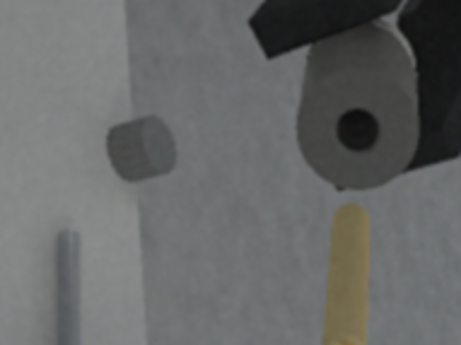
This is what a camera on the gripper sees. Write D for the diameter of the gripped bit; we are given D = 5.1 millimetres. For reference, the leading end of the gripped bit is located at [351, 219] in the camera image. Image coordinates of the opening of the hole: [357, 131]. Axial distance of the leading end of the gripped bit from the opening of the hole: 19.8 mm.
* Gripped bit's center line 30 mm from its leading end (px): [344, 343]
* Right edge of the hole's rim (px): [379, 133]
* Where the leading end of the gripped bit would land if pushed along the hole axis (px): [354, 156]
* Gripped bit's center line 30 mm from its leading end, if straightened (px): [344, 343]
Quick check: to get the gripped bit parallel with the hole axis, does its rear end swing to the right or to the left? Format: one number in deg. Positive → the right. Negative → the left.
0
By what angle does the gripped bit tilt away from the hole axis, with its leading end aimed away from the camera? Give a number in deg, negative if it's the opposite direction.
0
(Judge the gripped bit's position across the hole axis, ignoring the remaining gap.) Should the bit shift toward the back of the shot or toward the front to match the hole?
Toward the front
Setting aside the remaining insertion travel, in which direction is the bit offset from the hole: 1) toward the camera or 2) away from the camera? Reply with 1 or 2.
2
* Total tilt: 0°
